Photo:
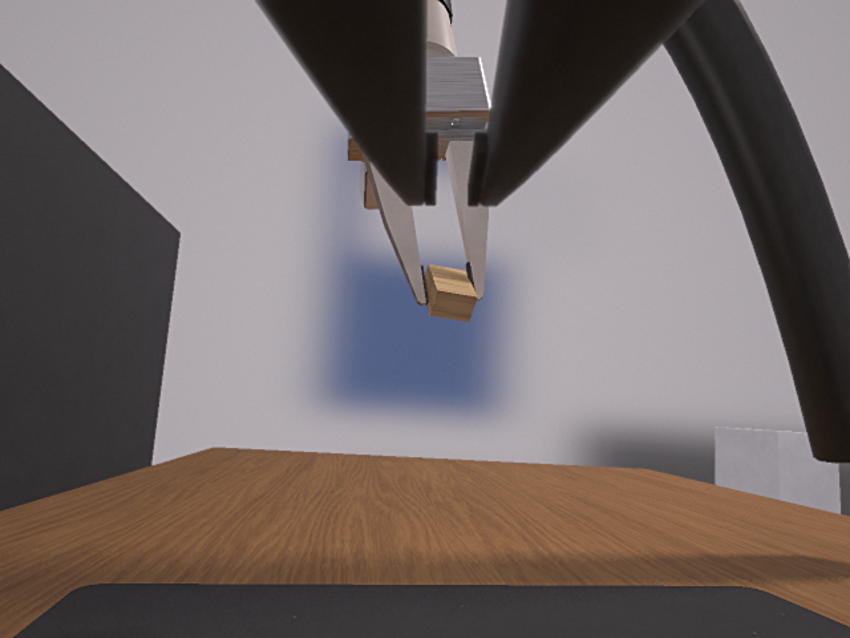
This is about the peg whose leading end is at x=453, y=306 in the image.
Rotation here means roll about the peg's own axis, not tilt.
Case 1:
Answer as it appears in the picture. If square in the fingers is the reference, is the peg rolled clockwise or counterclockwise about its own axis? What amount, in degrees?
Clockwise, 13°
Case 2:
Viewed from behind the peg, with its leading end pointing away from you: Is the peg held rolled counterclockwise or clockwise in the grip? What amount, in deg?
Counterclockwise, 13°
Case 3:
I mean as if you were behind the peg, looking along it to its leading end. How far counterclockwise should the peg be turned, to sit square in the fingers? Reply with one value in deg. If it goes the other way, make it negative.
-13
